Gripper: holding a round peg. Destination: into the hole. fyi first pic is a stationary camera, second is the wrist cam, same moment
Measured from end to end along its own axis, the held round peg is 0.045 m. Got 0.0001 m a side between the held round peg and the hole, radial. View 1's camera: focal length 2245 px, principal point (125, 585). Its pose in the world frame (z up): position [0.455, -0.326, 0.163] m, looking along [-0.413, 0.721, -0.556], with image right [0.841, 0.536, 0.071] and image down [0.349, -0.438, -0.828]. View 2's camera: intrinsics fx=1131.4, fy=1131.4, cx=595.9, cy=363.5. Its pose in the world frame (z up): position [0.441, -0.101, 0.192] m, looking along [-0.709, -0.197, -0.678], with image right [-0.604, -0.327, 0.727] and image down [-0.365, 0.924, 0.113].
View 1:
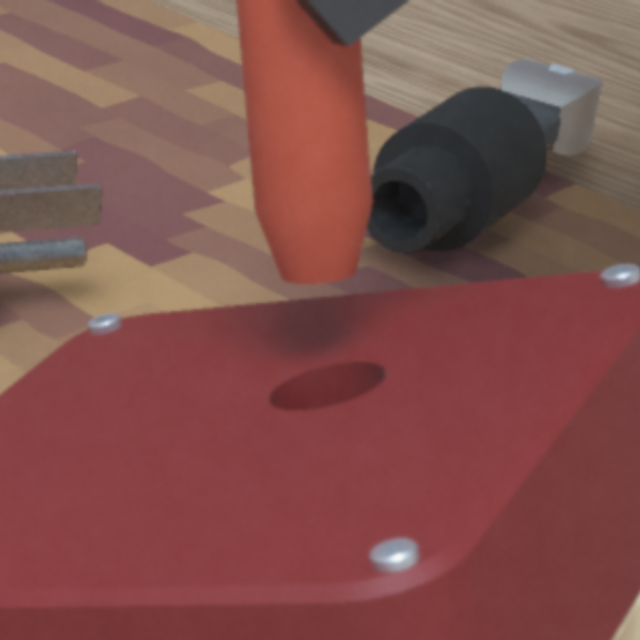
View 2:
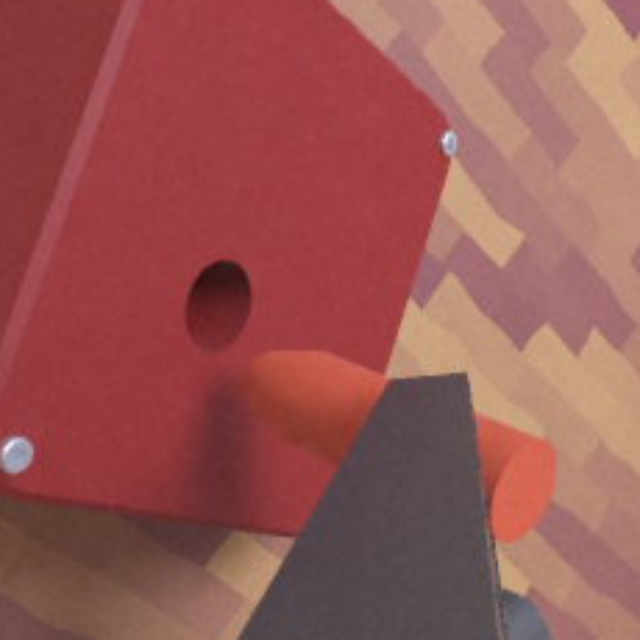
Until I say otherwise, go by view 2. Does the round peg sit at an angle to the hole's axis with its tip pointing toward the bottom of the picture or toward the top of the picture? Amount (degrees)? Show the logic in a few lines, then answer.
Tip at (267, 380)
30 mm back along its center line: (430, 450)
If it were straight, that would be at (452, 429)
The difference has a component of 24.7 px toward the bottom of the picture
At about 7.78 px/mm, that's 24.7 / 7.78 = 3.2 mm
Its tail end leans asin(3.2 / 30) = 6° that way, so its tip points toward the top of the picture
So: Up, 6°

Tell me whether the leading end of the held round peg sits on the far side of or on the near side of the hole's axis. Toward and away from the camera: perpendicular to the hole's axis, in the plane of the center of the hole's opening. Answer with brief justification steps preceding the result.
View 2: tip at (267, 380), hole at (219, 306)
View 1: tip at (318, 274), hole at (327, 385)
Let g be the gap along the axis, d the offset away from view 2's camera, and s the offset downward in view 2
s ≈ 8.4 mm
In view 2 it looks 8.6 mm out along the axis: 0.77 g + 0.64 d - 0.02 s = 8.6
In view 1 it looks 2.1 mm across the axis (right is positive): -0.92 d + 0.4 s = 2.1
Solving: g = 10.2 mm, d = 1.4 mm
So: Far side

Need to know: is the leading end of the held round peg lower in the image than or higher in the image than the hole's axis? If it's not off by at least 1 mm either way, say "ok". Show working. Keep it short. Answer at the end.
Tip at (267, 380), hole at (219, 306)
Gap along the axis ≈ 10.3 mm
Pushed straight in, it lands at (210, 364)
Its miss has a component of 58.9 px toward the bottom of the picture
Scale that way ≈ 7.0 px/mm
Offset = 58.9 / 7.0 = 8.4 mm
So: Lower

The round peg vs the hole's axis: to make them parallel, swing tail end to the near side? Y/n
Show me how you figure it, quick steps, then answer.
If it were straight, the round peg would be seen about 53° from end-on
It's seen about 47° from end-on
Its tail end leans 53 - 47 = 6° to the near side, so its tip points to the far side
So: No
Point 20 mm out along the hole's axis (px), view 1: (285, 216)
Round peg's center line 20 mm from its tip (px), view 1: (304, 97)
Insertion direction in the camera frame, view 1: [0.26, 0.88, 0.39]
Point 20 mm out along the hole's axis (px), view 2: (334, 334)
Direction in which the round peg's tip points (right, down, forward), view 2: [-0.83, -0.29, 0.48]
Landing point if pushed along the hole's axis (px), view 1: (339, 358)

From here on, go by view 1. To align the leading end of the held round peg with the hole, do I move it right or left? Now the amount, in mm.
Left, 2.0 mm

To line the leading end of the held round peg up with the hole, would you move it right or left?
Left
